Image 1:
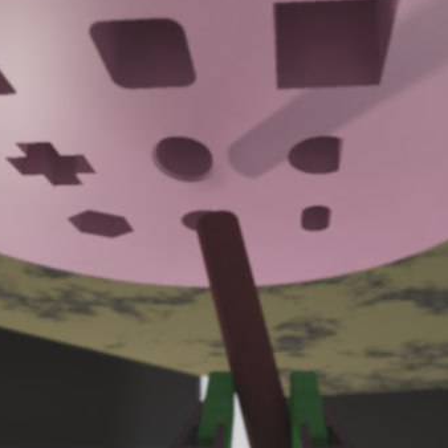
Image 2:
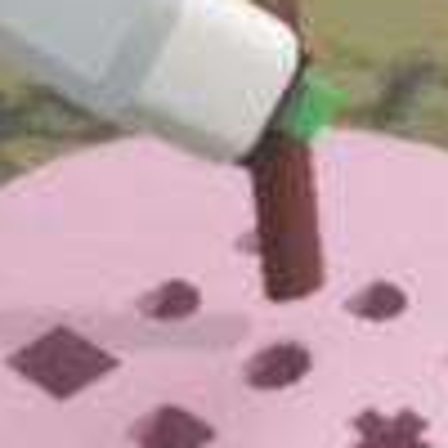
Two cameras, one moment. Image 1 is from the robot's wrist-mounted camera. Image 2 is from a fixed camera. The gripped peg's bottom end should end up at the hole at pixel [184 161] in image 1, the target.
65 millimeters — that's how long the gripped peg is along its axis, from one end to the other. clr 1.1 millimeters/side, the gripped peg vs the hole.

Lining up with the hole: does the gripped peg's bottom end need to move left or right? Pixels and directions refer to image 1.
Left
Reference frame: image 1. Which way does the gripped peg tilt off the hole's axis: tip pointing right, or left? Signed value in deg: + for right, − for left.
-14
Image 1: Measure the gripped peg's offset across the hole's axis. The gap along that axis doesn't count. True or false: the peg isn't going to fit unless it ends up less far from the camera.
True
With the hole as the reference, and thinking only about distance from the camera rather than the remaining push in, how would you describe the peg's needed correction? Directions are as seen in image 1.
Closer to the camera
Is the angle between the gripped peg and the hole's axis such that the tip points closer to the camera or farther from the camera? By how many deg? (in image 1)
3° farther
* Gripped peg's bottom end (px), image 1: (217, 225)
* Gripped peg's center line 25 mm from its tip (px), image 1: (239, 314)
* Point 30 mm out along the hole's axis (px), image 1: (180, 278)
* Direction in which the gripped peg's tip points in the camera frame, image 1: [-0.24, -0.95, 0.21]
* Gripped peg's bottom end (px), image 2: (294, 287)
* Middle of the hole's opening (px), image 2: (274, 364)
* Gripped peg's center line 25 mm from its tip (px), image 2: (283, 185)
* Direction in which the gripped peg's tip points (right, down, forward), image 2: [0.18, 0.81, 0.57]
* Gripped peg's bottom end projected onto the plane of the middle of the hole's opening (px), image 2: (290, 327)
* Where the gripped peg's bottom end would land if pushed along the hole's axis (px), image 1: (218, 186)
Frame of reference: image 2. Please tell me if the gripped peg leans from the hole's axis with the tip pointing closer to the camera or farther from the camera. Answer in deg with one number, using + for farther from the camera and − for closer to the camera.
-9
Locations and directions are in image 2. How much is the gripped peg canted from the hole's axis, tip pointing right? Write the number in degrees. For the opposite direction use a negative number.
11
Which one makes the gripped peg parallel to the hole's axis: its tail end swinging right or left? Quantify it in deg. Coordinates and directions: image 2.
11° right
